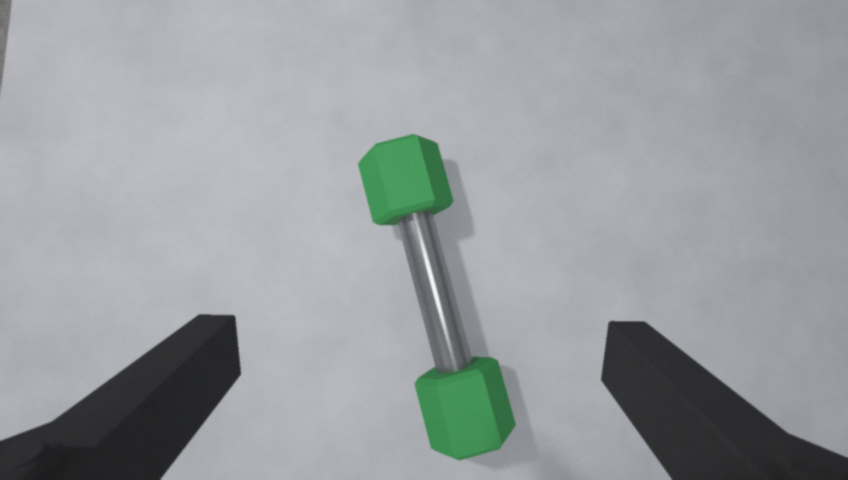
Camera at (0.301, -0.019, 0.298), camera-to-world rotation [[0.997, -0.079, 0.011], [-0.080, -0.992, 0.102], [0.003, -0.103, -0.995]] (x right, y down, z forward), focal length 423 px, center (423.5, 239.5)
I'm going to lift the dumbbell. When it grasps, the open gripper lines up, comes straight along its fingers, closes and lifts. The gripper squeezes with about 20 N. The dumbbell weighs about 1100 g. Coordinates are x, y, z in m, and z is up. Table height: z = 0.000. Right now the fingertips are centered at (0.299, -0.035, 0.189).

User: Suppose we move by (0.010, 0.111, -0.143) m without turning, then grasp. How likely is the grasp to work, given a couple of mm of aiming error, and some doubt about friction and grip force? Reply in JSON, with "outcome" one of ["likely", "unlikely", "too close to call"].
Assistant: {"outcome": "unlikely"}
